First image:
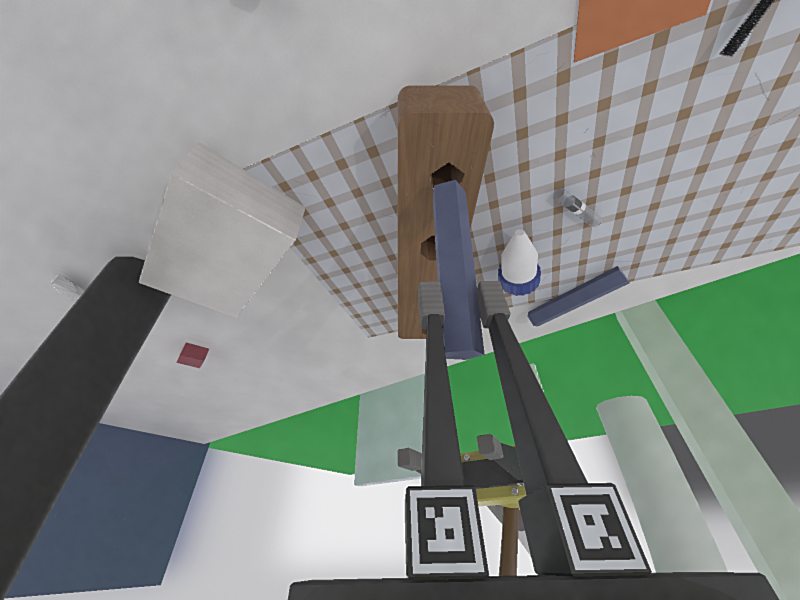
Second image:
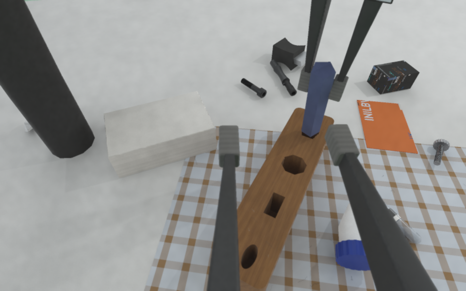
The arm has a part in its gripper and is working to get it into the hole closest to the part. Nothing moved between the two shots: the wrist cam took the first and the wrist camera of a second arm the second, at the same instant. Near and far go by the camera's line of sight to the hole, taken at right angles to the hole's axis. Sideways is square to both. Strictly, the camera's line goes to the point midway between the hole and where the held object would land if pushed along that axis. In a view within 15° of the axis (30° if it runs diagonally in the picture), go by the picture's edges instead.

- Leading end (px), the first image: (447, 192)
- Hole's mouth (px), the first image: (446, 180)
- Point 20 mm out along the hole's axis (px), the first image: (451, 202)
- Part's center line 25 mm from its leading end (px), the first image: (451, 233)
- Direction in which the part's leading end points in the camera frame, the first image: [0.00, -0.92, 0.40]
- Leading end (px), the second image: (310, 129)
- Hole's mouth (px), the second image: (309, 131)
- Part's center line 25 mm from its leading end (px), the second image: (313, 115)
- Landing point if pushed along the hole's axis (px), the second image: (308, 133)
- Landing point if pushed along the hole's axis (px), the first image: (446, 185)

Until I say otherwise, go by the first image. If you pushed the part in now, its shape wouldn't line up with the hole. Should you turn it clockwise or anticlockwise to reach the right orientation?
Turn it anticlockwise.

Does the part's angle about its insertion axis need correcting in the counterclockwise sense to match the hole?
Yes.

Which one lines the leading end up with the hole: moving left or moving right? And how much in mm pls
Right, 0.7 mm

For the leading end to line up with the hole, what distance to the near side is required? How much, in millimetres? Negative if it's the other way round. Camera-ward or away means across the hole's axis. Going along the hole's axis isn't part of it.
2.8

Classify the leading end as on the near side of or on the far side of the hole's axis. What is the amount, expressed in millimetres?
Far side, 2.8 mm

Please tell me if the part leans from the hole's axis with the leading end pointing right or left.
Right

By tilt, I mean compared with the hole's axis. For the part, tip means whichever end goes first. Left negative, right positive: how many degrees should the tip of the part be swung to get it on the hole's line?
-5°

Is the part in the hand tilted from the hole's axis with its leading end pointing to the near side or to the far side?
Near side
